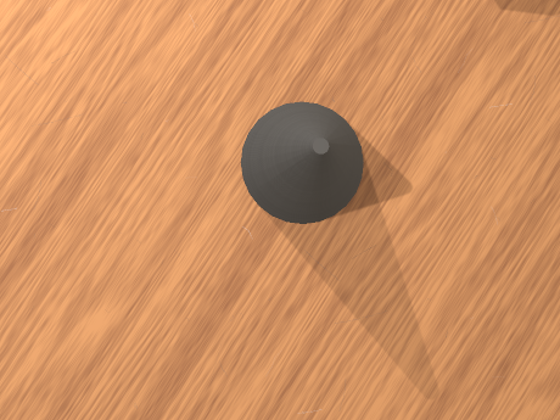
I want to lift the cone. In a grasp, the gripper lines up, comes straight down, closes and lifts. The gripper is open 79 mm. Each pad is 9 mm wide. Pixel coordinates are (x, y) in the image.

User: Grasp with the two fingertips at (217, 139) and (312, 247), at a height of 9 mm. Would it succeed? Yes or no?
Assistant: No
